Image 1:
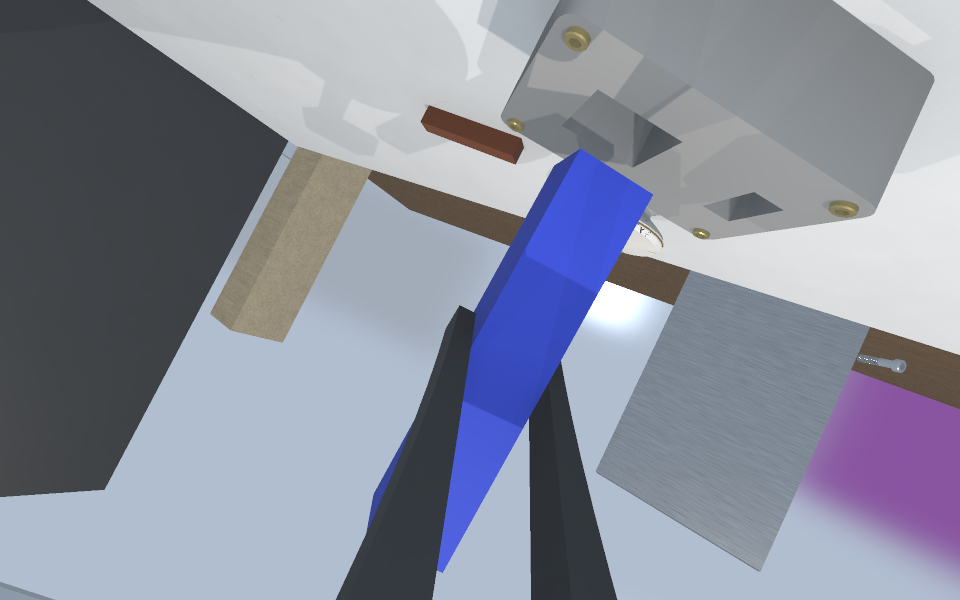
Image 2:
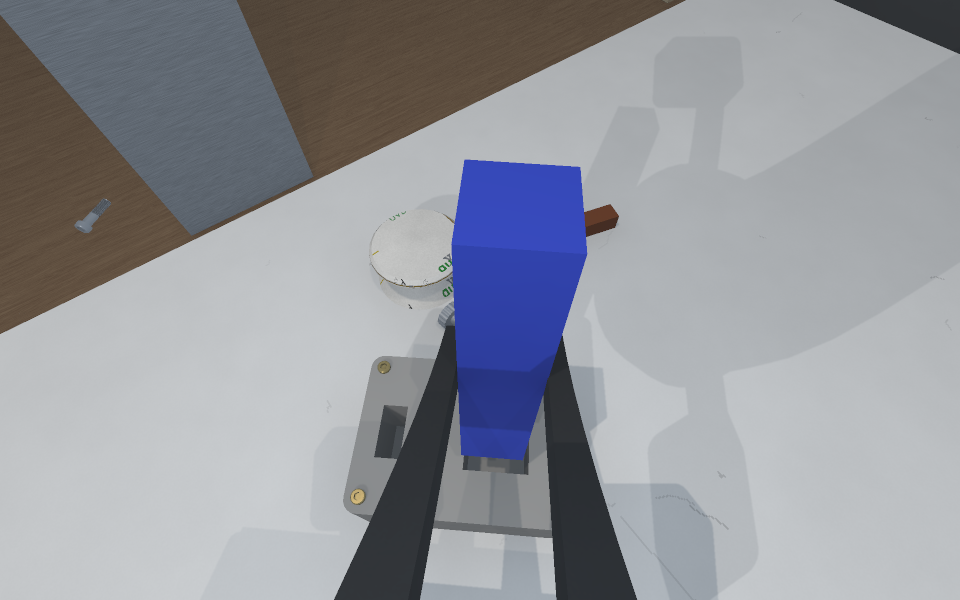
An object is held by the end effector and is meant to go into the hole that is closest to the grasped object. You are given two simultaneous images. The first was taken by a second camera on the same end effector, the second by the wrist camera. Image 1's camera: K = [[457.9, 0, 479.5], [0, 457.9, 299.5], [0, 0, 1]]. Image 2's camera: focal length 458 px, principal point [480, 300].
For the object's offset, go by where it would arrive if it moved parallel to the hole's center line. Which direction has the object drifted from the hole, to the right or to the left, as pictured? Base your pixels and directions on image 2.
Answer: It has drifted to the left.

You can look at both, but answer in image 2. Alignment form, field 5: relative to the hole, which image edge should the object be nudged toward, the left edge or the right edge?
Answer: Right edge

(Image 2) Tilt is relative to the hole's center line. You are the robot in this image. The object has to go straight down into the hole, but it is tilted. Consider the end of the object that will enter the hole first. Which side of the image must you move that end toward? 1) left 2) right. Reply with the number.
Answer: 2

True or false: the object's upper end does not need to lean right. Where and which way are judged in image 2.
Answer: true

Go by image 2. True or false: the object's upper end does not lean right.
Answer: false

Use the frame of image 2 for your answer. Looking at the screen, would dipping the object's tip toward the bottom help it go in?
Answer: No

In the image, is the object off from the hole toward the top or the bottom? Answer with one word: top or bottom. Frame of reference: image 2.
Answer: top
